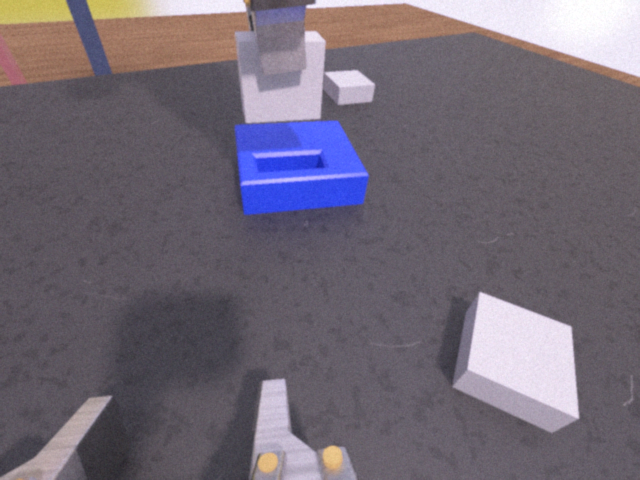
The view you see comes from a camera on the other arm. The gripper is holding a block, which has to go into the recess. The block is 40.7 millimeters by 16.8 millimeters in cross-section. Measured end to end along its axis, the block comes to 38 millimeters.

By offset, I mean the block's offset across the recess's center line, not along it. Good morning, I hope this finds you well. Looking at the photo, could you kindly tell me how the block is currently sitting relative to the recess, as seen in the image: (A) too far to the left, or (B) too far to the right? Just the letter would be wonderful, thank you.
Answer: A

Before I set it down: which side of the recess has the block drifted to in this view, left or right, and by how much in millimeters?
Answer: Left, 5 millimeters

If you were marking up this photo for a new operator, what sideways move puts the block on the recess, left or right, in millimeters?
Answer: Right, 5 mm

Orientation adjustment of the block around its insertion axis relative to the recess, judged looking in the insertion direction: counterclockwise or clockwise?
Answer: clockwise

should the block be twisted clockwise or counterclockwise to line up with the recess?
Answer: clockwise
